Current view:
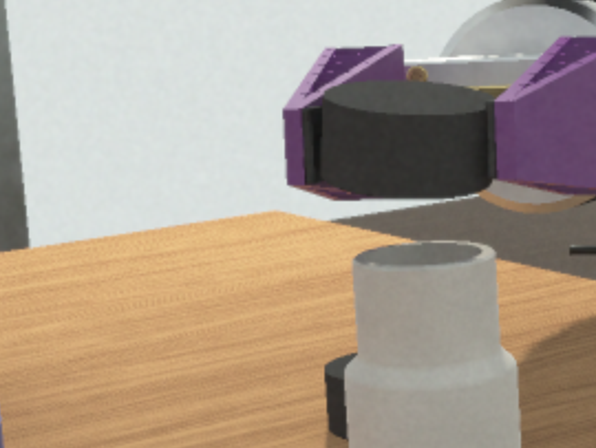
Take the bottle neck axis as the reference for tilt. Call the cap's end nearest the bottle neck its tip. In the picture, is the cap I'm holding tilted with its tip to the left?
Yes

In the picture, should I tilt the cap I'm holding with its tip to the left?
No

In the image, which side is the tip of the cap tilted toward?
Left

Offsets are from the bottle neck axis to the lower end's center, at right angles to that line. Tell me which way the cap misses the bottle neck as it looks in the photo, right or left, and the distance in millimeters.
Left, 2 millimeters

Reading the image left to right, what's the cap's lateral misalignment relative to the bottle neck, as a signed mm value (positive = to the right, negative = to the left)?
-2 mm

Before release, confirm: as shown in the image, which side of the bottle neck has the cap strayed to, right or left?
Left

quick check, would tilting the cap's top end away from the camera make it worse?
no

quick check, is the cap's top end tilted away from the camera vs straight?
no
